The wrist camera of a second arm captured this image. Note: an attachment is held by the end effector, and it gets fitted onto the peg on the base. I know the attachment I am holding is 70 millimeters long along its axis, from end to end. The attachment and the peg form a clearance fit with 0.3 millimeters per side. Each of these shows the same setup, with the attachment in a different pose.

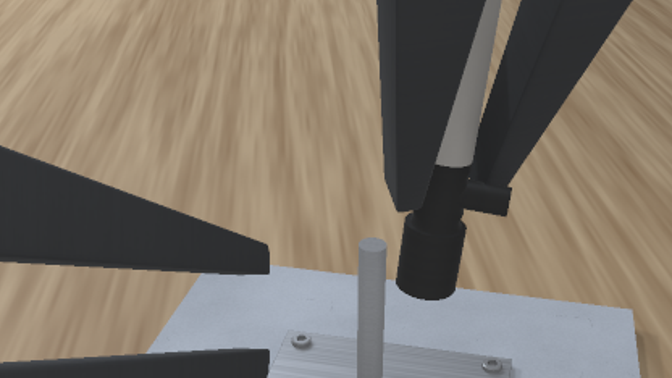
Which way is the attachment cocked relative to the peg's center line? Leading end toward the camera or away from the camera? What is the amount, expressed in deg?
4° toward
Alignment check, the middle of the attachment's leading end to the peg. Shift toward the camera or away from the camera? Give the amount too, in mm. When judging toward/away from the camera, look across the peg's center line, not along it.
18.1 mm away
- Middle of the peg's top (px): (372, 244)
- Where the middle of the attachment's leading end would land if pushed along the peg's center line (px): (425, 290)
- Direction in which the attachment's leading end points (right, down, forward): [-0.14, 0.87, 0.48]

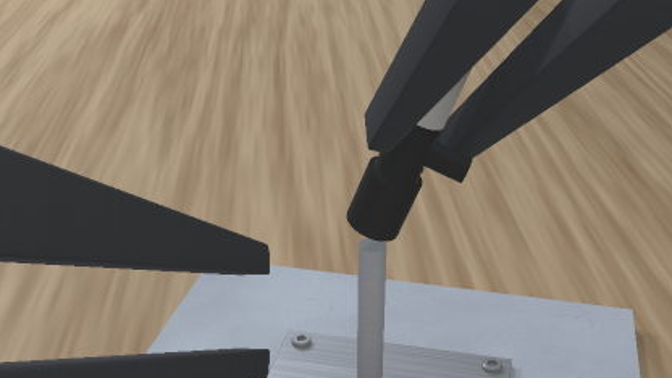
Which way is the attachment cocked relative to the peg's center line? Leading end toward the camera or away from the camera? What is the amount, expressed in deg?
3° away
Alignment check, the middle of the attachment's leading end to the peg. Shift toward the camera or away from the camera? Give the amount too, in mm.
1.2 mm toward
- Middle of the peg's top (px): (372, 244)
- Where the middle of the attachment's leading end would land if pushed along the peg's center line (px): (371, 241)
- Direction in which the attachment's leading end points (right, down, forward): [-0.40, 0.75, 0.53]

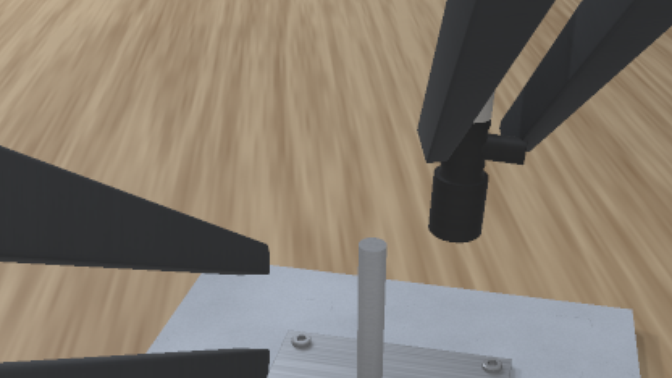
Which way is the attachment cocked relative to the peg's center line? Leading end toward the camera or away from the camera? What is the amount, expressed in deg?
1° toward
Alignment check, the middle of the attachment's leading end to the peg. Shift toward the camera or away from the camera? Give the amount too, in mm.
8.0 mm toward
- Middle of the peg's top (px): (372, 244)
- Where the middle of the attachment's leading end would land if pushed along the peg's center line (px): (454, 231)
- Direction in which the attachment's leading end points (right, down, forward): [-0.09, 0.85, 0.52]

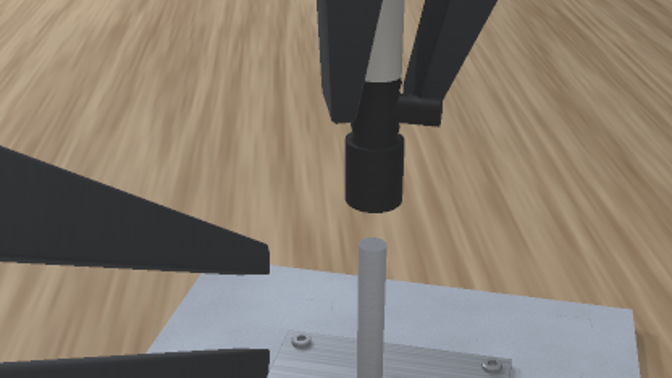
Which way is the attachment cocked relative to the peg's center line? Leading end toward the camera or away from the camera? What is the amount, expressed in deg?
0°
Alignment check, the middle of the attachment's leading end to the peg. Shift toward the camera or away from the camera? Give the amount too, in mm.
0.0 mm
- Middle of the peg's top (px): (372, 244)
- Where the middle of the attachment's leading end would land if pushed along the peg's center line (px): (372, 244)
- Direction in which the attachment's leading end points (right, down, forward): [-0.05, 0.84, 0.54]

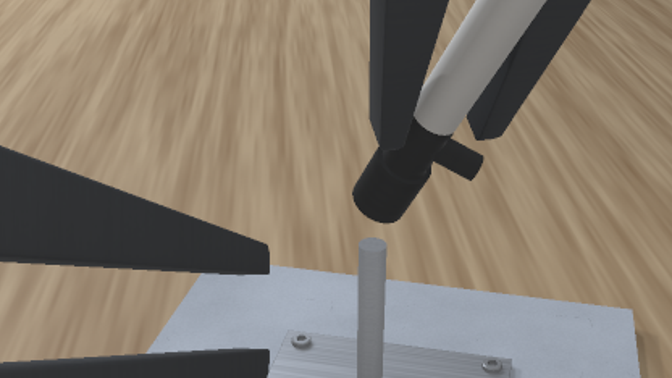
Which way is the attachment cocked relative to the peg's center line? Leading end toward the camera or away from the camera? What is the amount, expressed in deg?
22° away
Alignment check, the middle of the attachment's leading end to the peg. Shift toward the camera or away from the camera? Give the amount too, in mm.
2.7 mm toward
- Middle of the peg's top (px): (372, 244)
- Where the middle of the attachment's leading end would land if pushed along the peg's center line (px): (377, 238)
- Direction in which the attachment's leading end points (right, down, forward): [-0.43, 0.53, 0.73]

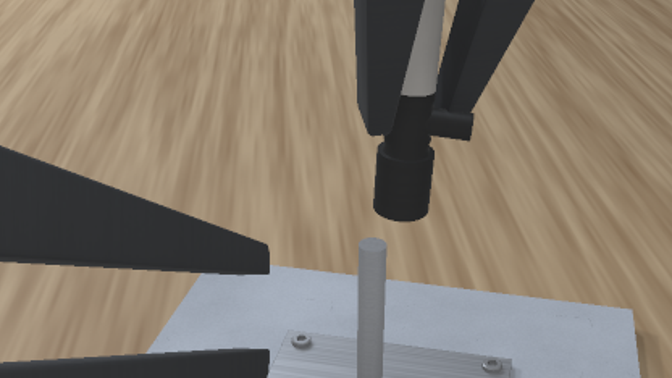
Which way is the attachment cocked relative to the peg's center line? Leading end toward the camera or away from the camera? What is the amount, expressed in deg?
0°
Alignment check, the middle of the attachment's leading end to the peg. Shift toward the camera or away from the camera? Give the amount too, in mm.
3.3 mm toward
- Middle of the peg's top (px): (372, 244)
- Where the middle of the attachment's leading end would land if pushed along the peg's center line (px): (399, 238)
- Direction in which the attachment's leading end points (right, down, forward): [-0.09, 0.84, 0.54]

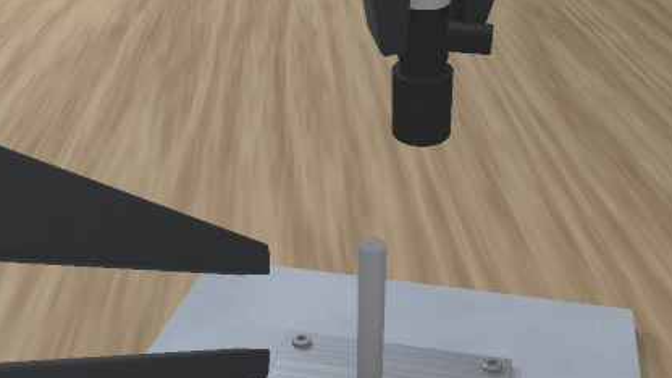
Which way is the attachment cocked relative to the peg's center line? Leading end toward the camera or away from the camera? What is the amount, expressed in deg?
6° away
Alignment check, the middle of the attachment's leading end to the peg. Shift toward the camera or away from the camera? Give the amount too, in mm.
3.1 mm toward
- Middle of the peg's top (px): (372, 244)
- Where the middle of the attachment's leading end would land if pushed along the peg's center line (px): (415, 239)
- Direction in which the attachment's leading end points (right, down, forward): [-0.02, 0.78, 0.63]

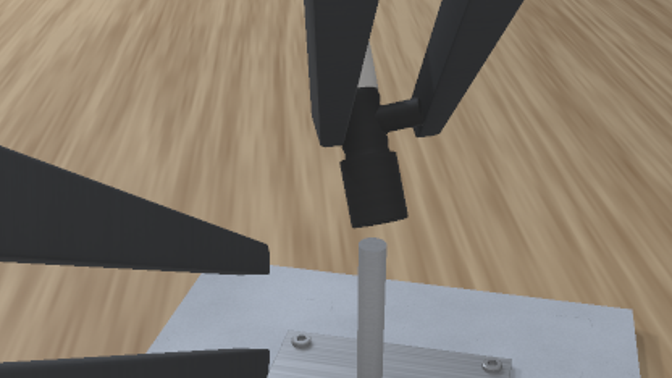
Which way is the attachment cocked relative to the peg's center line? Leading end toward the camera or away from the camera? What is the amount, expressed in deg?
32° toward
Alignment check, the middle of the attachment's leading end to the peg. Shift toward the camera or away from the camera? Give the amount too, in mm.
4.5 mm away
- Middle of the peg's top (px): (372, 244)
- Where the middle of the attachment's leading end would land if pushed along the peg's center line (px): (379, 254)
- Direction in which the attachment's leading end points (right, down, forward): [0.18, 0.98, 0.03]
